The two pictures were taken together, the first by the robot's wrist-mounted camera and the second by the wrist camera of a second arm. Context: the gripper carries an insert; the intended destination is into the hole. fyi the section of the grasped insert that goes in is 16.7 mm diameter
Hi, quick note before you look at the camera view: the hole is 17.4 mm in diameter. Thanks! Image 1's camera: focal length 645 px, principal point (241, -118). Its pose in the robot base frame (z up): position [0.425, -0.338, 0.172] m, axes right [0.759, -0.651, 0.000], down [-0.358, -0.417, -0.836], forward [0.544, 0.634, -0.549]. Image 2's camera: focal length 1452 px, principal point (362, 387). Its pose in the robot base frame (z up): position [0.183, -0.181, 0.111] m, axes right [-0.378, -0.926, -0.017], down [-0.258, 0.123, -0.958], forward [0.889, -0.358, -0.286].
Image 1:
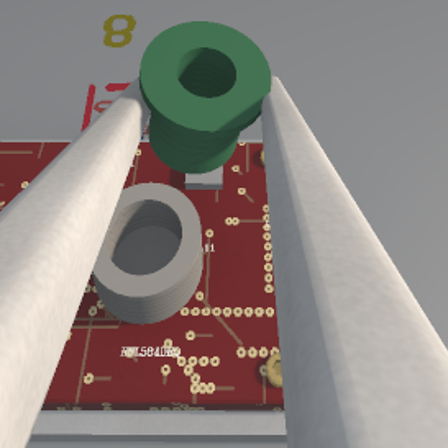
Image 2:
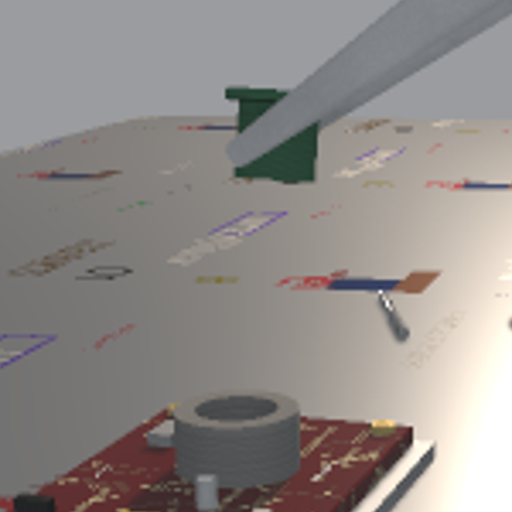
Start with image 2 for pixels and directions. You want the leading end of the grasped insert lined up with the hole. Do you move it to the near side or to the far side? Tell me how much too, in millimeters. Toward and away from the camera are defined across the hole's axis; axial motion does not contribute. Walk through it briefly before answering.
Image 2: bottom at (274, 180), hole at (236, 408)
Image 1: bottom at (193, 131), hole at (144, 235)
Let g be the gap along the axis, d the offset away from image 2's camera, and s the offset to the right in image 2
s ≈ 9.7 mm
In image 2 it looks 46.5 mm out along the axis: 0.95 g + 0.3 d = 46.5
In image 1 it looks 11.6 mm across the axis (right is positive): 0.99 d + 0.13 s = 11.6
Solving: g = 45.6 mm, d = 10.4 mm
Answer: 10.4 mm to the near side
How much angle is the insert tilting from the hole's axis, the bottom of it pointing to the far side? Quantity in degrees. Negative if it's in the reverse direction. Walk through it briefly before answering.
If it were straight, the insert would be seen about 82° from end-on
It's seen about 90° from end-on
Its top leans 90 - 82 = 8° to the far side, so its bottom points to the near side
Answer: -8
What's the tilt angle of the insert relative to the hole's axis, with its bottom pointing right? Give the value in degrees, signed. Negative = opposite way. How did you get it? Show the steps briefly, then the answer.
Bottom at (274, 180)
10 mm back along its center line: (277, 130)
If it were straight, that would be at (272, 131)
The difference has a component of 5.1 px right
At about 4.91 px/mm, that's 5.1 / 4.91 = 1.0 mm
Its top leans asin(1.0 / 10) = 6° that way, so its bottom points left
Answer: -6
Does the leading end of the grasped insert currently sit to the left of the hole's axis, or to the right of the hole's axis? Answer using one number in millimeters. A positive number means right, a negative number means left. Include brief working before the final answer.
Bottom at (274, 180), hole at (236, 408)
Gap along the axis ≈ 45.5 mm
Pushed straight in, it lands at (281, 392)
Its miss has a component of 46.1 px right
Scale that way ≈ 4.76 px/mm
Offset = 46.1 / 4.76 = 9.7 mm
Answer: 9.7
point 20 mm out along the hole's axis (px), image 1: (136, 185)
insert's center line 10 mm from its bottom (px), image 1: (200, 98)
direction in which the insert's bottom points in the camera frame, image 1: [-0.17, 0.80, 0.58]
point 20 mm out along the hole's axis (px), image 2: (232, 314)
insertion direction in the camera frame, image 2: [0.02, 0.96, 0.29]
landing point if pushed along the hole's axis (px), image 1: (201, 257)
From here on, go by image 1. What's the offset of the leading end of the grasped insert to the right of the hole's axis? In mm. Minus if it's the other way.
12.2
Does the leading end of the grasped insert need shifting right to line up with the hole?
no
